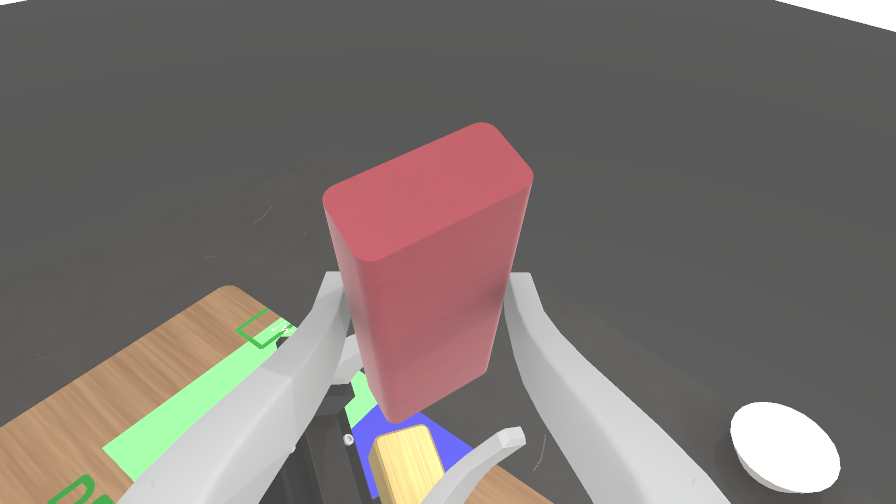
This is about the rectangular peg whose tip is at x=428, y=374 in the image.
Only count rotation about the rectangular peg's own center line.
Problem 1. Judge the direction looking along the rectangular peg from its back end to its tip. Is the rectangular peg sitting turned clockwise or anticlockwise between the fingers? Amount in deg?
31 degrees anticlockwise
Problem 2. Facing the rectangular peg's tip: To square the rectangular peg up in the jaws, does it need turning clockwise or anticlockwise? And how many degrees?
31 degrees anticlockwise
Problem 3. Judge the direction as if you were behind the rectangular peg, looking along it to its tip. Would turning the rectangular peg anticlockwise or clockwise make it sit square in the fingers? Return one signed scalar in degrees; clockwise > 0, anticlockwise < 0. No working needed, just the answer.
31
